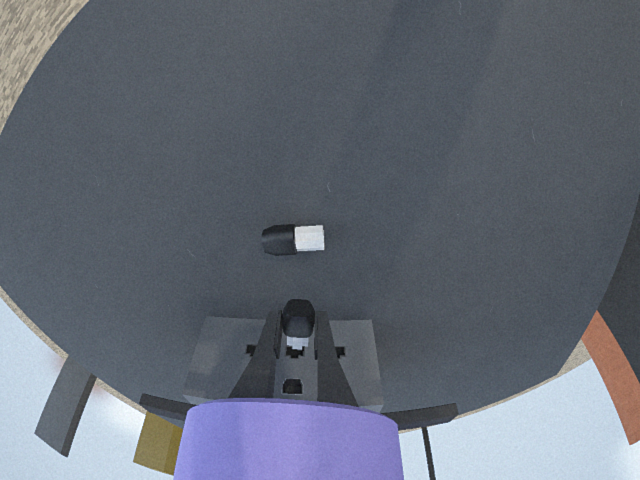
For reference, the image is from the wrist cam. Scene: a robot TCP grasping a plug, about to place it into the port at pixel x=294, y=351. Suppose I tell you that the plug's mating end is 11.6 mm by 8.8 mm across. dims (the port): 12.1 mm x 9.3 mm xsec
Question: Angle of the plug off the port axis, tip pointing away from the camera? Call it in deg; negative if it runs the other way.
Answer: 5

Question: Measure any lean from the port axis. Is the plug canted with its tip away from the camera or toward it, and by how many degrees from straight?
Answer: Tip away from the camera, 5°

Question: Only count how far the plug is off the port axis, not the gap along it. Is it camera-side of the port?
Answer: Yes.

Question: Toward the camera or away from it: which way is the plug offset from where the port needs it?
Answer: Toward

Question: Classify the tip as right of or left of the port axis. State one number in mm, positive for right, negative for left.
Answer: 2

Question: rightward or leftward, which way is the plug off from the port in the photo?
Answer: rightward

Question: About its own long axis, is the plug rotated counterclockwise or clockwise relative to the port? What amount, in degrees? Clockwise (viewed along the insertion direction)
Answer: 0°

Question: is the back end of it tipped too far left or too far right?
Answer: right

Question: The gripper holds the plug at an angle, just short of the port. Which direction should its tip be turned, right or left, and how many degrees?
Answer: Right, 4 degrees
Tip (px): [297, 340]
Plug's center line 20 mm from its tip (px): [298, 322]
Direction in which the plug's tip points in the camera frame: [-0.08, 0.76, 0.65]
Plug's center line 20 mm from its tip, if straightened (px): [295, 319]
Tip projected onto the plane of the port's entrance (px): [300, 368]
